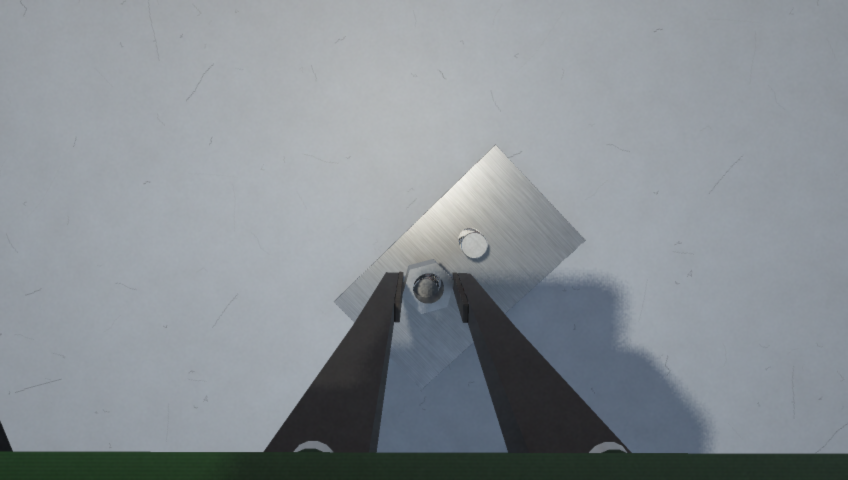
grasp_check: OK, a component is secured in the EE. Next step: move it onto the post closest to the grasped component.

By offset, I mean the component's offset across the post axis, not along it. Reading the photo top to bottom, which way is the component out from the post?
Toward the top
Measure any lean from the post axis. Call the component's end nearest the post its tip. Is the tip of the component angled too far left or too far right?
Too far left
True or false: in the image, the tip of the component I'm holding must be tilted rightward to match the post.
True
